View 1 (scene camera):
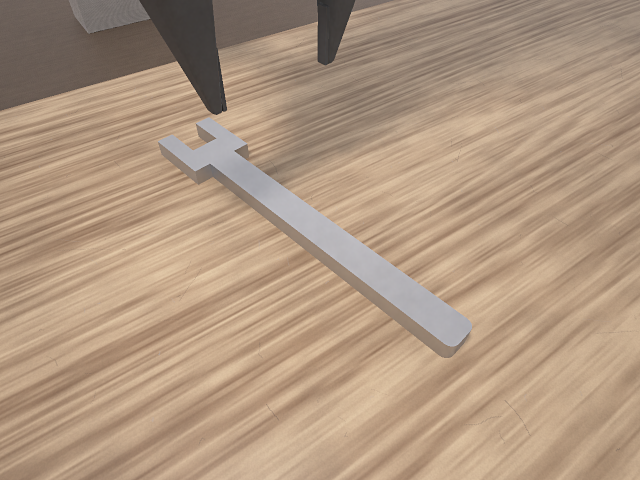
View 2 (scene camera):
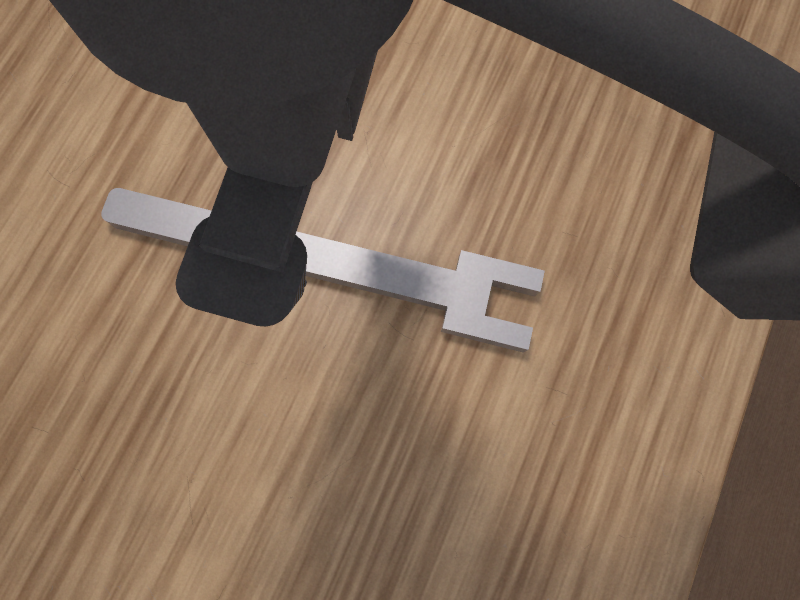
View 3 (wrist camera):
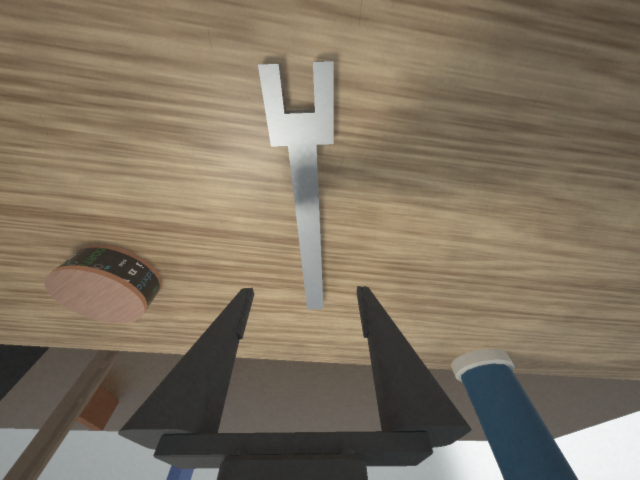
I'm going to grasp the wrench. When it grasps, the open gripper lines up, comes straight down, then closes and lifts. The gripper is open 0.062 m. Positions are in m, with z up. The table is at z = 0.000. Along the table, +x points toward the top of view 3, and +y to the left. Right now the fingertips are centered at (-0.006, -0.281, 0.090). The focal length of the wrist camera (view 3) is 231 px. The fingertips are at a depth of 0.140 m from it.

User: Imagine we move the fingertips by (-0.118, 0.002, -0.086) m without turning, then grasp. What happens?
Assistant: It swings in the fingers, since they grip too far from its center of mass.

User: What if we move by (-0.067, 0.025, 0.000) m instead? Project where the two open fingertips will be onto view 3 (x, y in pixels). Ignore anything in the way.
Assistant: (237, 345) and (316, 344)

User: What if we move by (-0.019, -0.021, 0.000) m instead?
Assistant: (291, 308) and (386, 307)
